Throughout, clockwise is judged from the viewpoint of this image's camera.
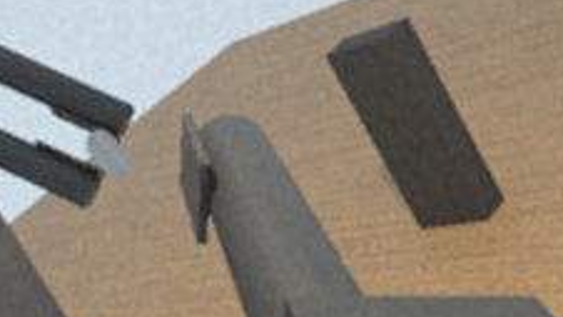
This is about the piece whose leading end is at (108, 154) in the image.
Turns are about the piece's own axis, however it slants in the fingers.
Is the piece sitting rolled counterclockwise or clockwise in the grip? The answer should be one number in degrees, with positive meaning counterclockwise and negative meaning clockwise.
-23
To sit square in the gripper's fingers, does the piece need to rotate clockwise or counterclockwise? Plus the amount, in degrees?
Counterclockwise, 23 degrees
